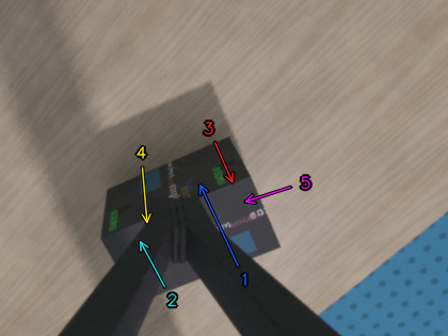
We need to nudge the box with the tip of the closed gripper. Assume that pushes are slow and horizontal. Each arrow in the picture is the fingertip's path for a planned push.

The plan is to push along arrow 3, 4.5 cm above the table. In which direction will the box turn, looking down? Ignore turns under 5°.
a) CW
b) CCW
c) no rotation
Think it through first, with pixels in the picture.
The push goes from [214, 142] to [232, 182].
In the picture, it goes mostly down.
The center of mass is at [185, 215]. Projected to the push's height, it's at [186, 220].
The push's line passes right of the center of mass.
Pushing down, right of the center of mass, turns it clockwise.
Answer: a
